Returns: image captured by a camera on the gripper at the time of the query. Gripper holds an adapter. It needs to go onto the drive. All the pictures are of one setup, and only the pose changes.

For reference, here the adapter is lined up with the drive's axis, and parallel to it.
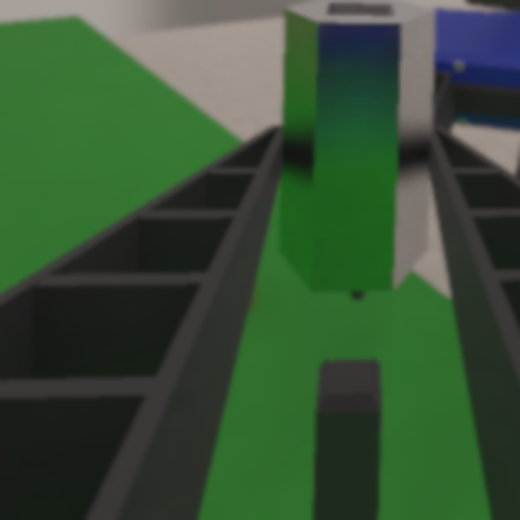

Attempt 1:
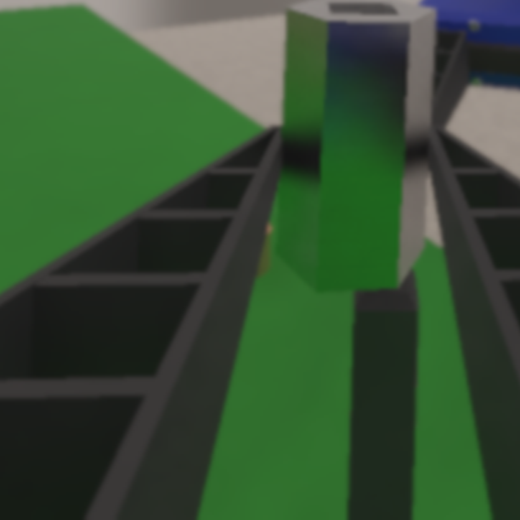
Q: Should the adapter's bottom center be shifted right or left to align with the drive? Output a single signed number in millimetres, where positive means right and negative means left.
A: 7.0

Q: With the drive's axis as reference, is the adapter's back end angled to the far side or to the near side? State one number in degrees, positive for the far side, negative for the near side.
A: 0.6
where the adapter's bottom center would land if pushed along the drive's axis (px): (350,279)

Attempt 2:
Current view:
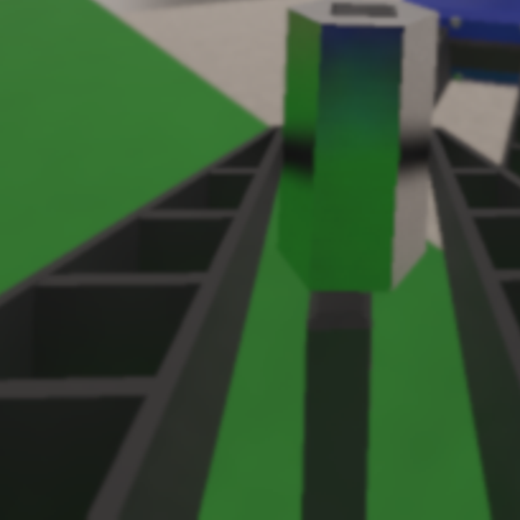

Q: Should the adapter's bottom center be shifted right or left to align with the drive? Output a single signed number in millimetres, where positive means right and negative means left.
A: -1.9

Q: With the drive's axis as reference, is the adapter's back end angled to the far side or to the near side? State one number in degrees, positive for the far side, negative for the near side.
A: 1.1

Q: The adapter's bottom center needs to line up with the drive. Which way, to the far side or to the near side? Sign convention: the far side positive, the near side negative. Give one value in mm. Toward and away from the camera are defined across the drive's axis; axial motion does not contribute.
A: -0.3
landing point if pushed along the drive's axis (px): (350,295)

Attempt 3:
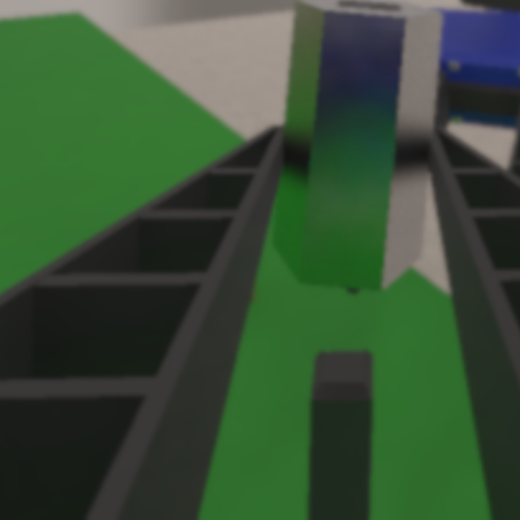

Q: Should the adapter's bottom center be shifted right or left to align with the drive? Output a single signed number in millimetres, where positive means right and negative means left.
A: 0.0

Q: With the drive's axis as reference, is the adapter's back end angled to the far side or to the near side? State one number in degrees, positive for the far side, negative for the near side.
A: 4.0

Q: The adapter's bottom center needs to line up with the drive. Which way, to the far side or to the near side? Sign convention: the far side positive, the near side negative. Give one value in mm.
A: 7.6
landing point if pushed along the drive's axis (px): (342,395)

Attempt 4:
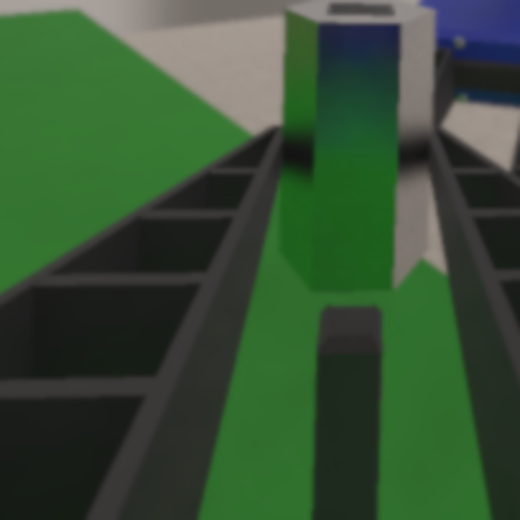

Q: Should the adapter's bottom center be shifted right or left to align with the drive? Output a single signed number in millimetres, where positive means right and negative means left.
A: -0.2

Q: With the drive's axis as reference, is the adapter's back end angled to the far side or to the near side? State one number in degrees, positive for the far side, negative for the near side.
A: 0.0

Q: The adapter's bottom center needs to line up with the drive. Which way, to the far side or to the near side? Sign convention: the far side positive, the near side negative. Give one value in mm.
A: 0.0
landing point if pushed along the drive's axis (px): (351,320)
